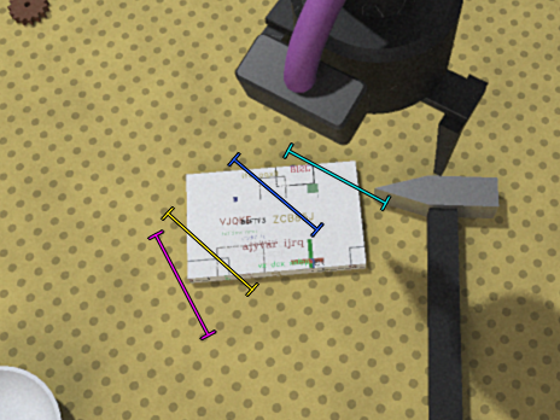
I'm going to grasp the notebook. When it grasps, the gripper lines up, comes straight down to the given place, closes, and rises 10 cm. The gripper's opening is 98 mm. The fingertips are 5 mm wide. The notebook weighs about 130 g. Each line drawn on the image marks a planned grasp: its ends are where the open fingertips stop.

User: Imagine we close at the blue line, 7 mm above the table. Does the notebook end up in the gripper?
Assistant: No.
